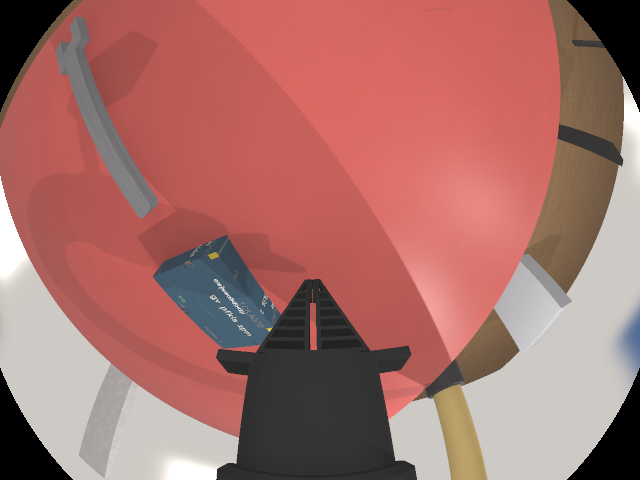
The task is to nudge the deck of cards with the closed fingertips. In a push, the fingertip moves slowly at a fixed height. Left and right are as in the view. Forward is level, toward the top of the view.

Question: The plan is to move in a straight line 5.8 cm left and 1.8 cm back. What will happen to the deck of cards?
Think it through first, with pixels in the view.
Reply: The push goes from [312, 281] to [236, 298].
In the view, it goes mostly left.
The center of mass is at [222, 304].
The push's line passes through the center of mass.
Pushing left, through the center of mass, slides it with almost no turn.
Answer: It slides along with almost no turn.

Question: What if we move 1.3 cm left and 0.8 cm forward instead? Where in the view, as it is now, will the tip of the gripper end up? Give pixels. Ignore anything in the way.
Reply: [292, 273]

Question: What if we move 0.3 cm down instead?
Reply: [312, 278]
